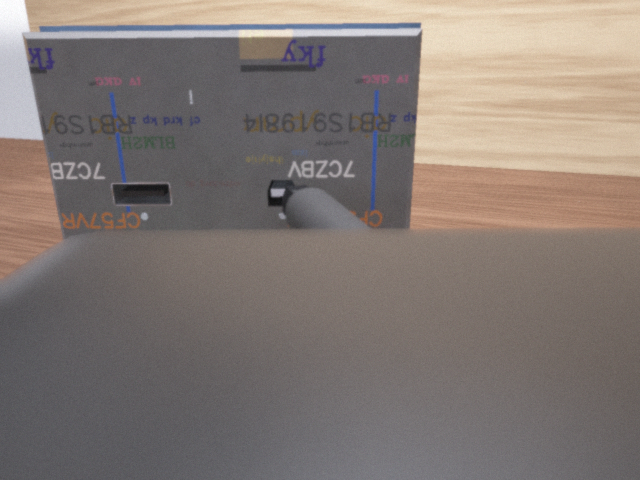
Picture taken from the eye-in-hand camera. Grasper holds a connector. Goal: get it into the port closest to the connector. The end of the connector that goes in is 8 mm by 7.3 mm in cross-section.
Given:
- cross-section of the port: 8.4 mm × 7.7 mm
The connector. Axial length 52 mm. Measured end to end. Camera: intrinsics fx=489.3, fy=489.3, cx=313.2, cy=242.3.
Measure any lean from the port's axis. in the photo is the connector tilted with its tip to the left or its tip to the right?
left

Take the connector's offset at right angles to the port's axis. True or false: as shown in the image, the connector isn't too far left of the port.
True

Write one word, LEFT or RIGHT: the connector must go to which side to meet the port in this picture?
LEFT

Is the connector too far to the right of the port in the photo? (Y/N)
Y
